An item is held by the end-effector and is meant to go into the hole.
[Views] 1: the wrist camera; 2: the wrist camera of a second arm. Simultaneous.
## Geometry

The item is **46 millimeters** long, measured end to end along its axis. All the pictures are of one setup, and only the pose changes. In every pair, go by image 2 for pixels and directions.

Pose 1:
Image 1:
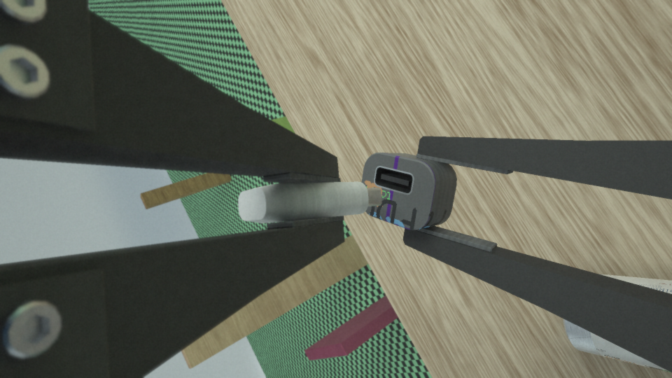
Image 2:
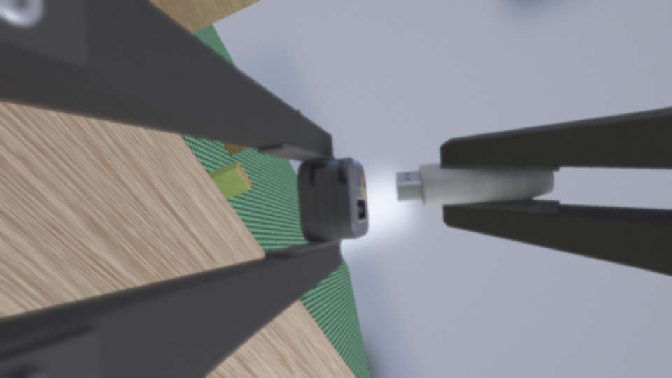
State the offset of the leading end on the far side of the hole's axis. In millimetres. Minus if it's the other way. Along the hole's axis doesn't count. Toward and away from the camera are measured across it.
2.4

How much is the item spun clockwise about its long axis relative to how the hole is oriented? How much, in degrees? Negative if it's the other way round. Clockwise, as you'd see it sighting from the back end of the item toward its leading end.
-19

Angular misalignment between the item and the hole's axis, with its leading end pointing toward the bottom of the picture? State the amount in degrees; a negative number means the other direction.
-1

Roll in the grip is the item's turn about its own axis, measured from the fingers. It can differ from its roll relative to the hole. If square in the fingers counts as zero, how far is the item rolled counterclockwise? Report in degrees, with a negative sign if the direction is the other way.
0

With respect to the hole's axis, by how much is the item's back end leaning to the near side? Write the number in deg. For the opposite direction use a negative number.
-3

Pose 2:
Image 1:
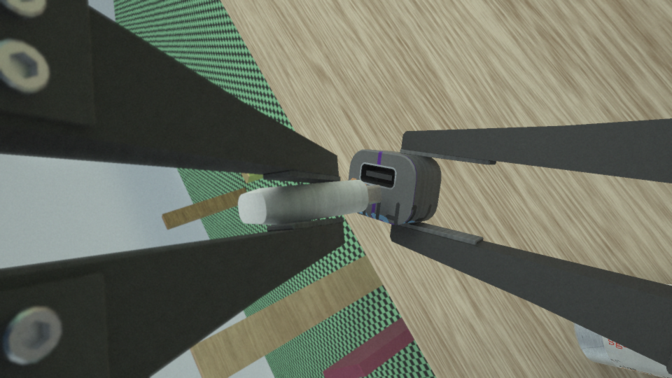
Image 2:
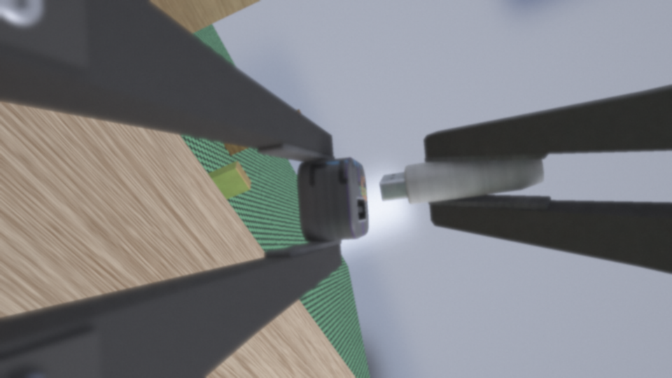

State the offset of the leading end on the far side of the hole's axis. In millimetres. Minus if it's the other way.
-1.9

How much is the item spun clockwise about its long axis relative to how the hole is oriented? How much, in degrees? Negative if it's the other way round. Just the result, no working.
-13

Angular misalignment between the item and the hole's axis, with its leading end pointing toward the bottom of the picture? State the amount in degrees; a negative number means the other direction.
3

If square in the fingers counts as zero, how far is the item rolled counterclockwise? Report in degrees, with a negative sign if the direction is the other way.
-3

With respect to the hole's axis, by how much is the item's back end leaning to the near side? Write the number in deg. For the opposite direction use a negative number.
0

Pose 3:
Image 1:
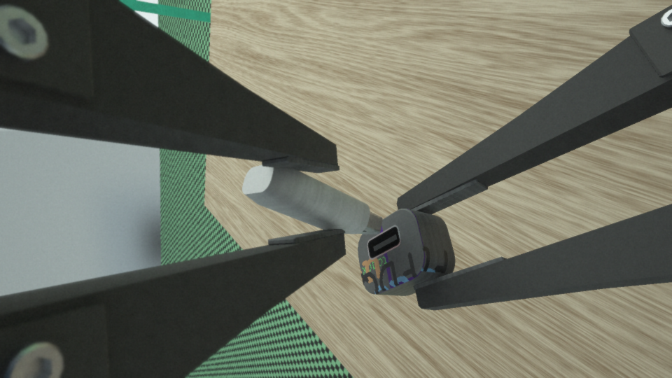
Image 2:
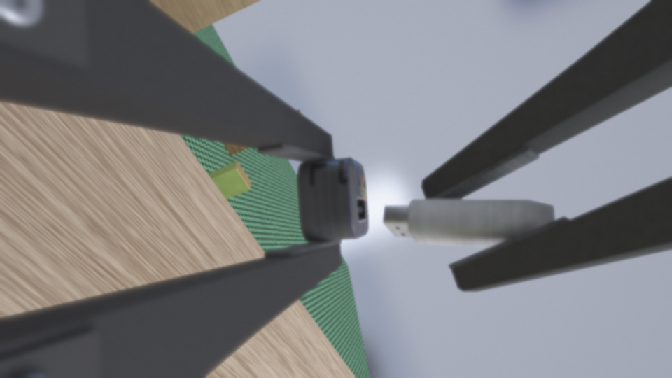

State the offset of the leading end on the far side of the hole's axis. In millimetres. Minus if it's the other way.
-1.8

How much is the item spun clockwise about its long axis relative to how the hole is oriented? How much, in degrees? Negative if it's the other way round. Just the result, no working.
21

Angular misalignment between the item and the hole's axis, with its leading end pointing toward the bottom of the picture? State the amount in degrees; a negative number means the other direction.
-5

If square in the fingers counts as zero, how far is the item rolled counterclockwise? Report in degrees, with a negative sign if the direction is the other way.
-2

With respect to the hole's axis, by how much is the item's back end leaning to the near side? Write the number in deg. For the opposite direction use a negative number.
10

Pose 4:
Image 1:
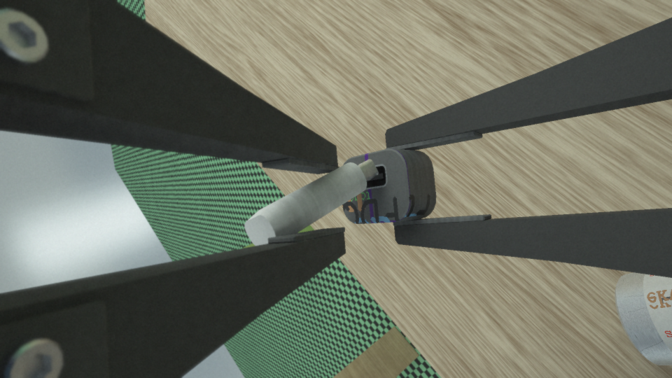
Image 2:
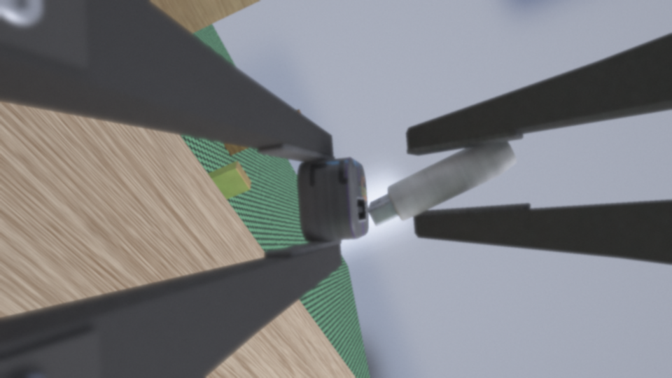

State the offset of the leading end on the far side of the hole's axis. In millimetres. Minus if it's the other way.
-0.1

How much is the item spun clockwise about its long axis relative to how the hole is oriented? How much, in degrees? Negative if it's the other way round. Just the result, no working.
-11

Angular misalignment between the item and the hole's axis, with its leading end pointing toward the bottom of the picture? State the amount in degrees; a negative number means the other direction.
21

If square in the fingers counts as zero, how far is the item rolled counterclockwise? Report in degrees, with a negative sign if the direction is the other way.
11

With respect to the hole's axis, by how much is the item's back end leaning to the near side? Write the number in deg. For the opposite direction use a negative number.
-1

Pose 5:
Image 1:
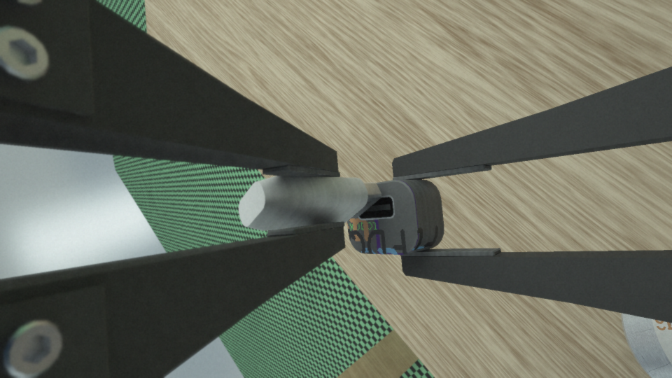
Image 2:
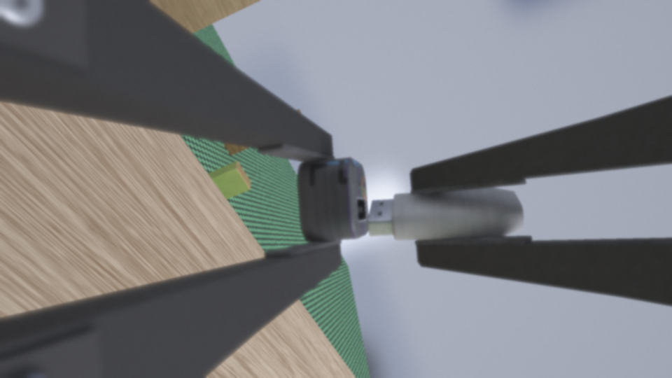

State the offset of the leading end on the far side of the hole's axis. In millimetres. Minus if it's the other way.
2.0

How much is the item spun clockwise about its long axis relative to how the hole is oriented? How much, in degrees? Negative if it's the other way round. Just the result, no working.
-27

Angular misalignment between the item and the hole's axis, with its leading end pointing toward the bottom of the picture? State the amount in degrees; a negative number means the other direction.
-1

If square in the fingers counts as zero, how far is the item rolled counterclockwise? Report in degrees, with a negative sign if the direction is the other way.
27

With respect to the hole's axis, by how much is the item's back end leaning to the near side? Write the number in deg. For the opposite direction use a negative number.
0
